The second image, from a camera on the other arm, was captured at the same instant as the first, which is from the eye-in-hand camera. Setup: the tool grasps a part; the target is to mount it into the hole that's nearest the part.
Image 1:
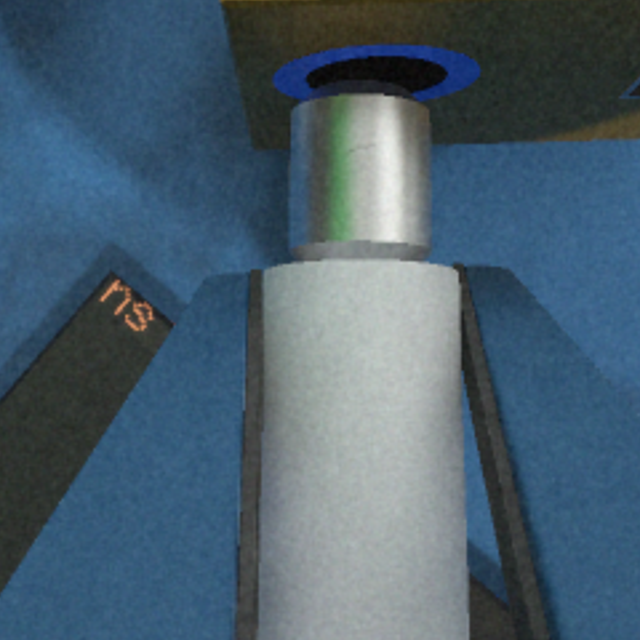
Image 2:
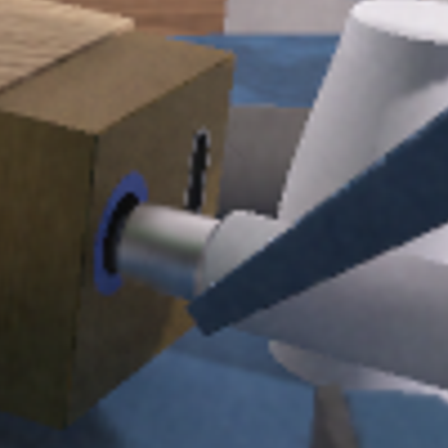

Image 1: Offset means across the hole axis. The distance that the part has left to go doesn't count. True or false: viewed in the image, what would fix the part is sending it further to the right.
True
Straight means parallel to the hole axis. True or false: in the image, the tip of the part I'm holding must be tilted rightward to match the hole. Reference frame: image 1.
False
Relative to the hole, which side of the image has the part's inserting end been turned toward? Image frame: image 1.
Right
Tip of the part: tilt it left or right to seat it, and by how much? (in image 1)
Left by 2.1°
